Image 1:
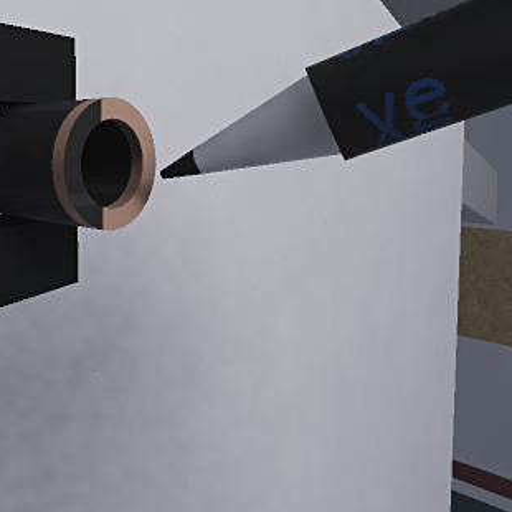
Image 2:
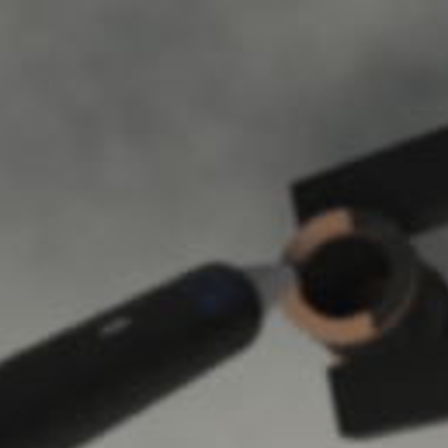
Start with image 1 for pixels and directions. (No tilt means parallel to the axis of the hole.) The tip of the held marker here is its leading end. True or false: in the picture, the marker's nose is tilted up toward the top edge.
False
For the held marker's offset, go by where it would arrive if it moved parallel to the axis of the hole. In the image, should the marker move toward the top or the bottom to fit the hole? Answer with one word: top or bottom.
top
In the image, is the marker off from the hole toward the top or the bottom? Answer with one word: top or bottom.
bottom
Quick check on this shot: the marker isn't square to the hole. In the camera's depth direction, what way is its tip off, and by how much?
Toward the camera, 18°
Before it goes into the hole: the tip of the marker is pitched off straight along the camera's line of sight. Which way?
Toward the lens
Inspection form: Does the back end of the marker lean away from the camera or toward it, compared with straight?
The back end leans 18° away from the camera.
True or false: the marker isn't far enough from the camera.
False
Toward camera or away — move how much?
4.9 mm toward the camera.
